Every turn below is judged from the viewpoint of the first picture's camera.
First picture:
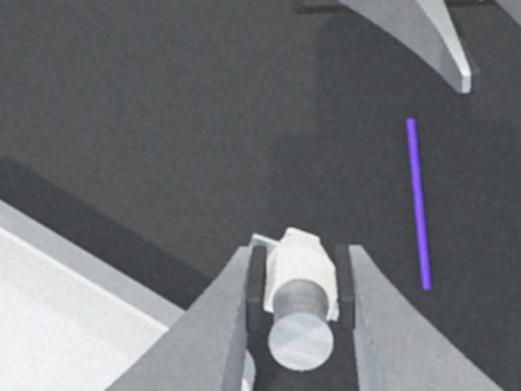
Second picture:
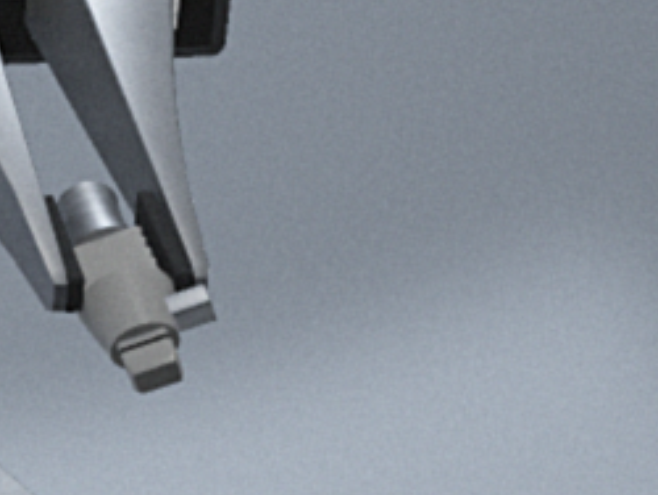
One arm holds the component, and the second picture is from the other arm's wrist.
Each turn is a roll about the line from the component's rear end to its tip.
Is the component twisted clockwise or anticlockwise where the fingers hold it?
clockwise
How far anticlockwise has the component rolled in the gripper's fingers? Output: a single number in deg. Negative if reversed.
-20
